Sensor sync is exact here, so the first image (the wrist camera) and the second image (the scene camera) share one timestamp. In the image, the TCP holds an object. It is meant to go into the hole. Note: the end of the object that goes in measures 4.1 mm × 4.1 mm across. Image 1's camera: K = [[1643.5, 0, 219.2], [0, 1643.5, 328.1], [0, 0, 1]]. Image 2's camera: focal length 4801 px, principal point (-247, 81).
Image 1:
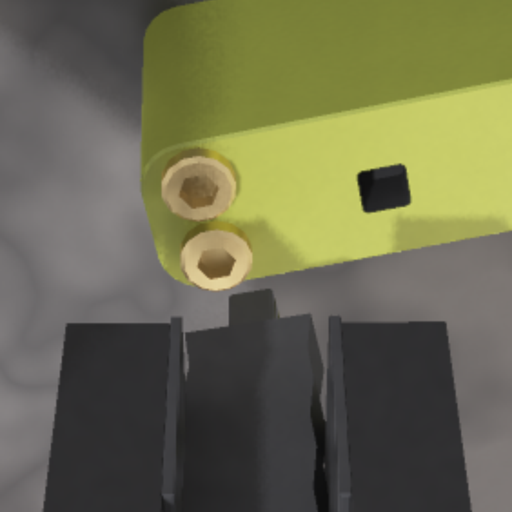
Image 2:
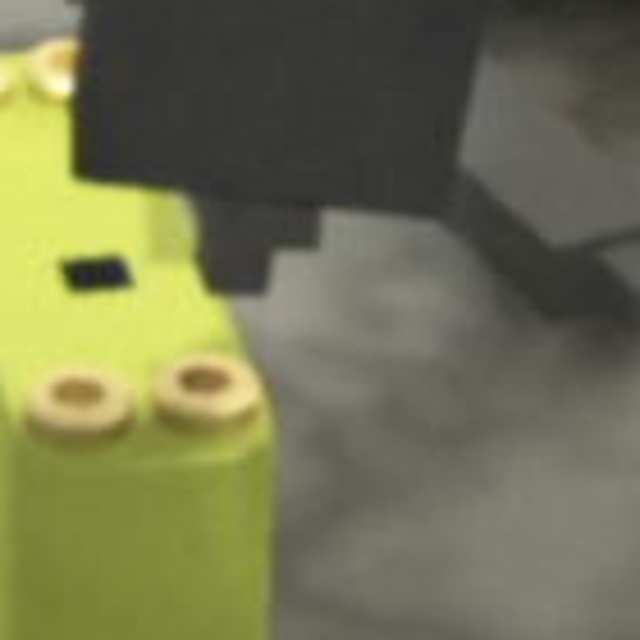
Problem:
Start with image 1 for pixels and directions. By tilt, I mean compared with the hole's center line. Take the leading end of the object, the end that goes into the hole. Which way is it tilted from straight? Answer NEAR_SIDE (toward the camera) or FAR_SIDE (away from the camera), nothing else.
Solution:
NEAR_SIDE
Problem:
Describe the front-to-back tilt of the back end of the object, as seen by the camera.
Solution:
Leaning away from the camera
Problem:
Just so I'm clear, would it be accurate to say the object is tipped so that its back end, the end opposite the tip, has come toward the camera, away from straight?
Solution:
No
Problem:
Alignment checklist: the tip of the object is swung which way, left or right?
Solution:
right
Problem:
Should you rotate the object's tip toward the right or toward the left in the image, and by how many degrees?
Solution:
Toward the left, 3°
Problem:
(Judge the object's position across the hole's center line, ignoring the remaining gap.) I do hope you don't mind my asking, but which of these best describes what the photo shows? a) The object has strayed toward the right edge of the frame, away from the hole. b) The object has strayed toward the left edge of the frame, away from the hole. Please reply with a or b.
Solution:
b
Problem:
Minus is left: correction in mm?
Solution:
13.4 mm
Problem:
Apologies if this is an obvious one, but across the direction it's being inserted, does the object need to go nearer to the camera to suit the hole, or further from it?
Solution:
nearer
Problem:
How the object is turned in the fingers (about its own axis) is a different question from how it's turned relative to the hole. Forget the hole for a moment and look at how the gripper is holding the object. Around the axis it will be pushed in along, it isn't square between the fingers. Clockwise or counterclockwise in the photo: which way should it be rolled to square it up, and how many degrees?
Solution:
clockwise, 11 degrees
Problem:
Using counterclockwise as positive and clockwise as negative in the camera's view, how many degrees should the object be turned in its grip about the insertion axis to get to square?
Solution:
-11°
